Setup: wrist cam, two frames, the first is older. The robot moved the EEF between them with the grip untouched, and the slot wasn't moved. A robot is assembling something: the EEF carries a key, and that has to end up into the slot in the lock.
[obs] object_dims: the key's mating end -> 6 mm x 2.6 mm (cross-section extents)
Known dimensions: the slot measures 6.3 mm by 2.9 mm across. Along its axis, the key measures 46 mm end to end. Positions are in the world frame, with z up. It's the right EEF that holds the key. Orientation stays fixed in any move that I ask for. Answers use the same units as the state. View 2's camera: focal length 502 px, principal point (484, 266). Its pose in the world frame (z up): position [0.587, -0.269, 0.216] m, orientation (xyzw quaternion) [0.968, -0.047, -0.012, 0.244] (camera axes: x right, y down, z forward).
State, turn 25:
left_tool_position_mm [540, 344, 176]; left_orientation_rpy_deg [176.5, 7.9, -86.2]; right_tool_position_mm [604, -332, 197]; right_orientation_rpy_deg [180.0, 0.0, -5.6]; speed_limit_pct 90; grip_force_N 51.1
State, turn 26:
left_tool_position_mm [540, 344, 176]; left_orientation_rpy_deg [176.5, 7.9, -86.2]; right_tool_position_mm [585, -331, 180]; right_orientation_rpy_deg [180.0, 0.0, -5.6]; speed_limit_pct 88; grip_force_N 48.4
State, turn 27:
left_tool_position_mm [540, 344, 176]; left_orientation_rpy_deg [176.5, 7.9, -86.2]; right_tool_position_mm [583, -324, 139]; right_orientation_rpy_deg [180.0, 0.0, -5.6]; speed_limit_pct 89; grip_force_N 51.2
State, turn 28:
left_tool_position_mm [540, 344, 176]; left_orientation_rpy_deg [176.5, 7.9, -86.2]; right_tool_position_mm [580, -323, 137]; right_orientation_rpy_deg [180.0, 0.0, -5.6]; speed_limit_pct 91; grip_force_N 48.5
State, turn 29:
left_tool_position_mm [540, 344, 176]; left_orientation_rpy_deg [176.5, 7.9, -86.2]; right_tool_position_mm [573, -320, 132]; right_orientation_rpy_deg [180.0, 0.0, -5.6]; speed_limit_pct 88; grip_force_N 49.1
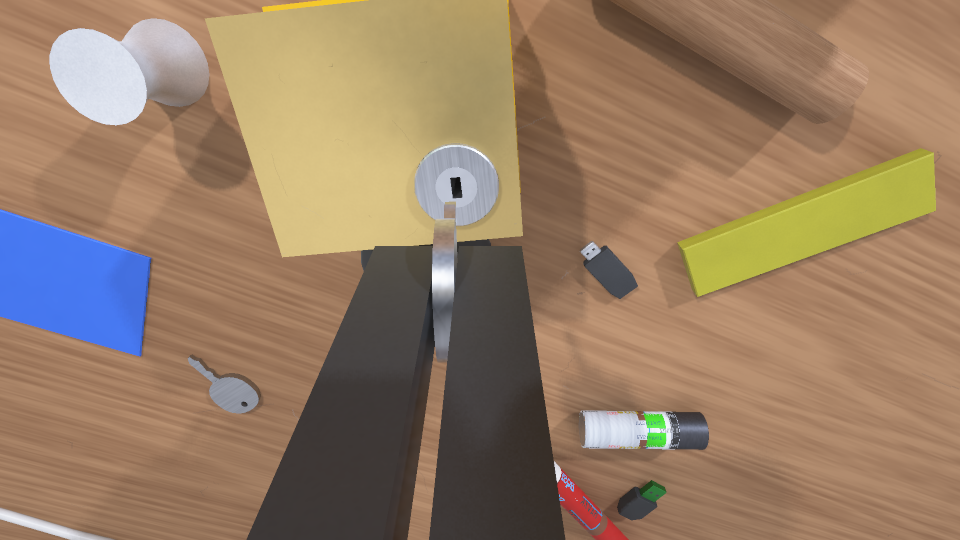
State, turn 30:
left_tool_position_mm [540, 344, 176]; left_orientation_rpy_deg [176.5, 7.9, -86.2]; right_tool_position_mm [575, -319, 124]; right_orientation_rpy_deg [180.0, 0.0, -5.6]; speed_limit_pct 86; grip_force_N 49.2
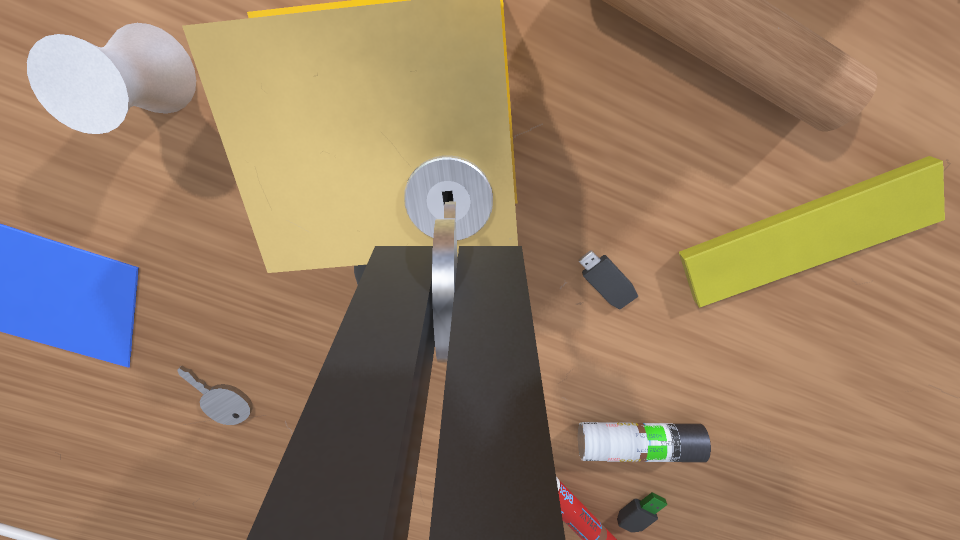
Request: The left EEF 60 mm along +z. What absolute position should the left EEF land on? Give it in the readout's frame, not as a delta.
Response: [540, 344, 236]
